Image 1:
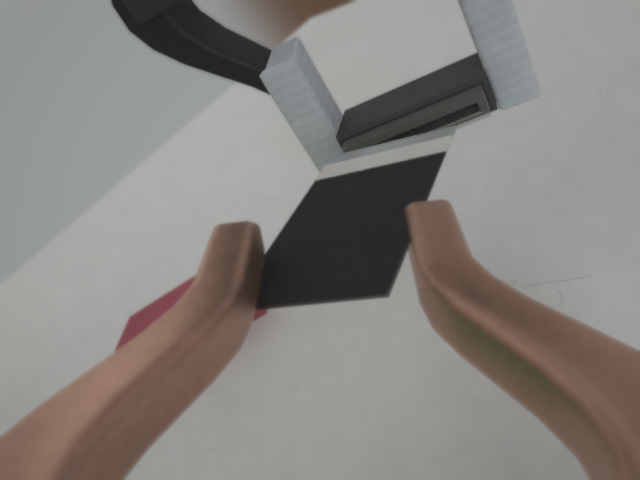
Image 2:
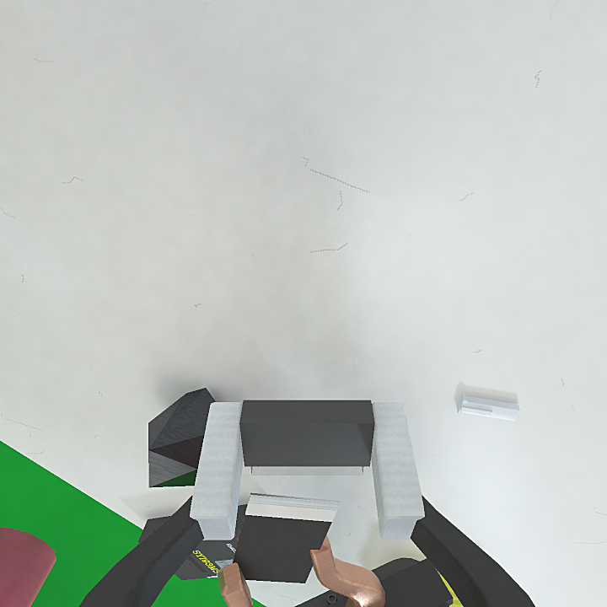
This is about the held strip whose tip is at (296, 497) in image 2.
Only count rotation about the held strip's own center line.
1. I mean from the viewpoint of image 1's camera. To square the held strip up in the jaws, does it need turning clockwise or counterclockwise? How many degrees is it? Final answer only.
Clockwise, 18°
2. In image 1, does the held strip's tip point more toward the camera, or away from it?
Away
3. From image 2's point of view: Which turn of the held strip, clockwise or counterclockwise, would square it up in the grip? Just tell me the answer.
Counterclockwise
